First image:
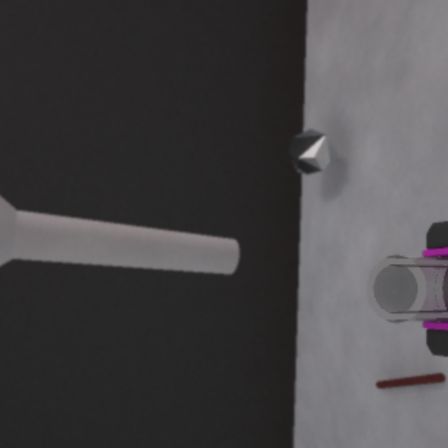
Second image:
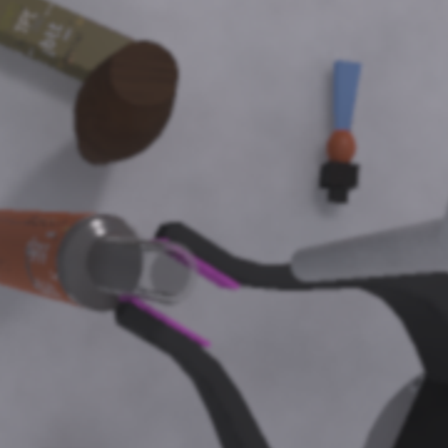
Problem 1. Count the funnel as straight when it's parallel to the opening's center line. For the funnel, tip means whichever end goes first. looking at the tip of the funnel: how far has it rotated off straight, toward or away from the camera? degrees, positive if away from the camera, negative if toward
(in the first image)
-10.8°
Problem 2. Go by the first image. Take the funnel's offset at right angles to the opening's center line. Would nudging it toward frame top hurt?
Yes
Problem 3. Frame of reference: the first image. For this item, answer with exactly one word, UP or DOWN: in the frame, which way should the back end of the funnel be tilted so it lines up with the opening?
DOWN
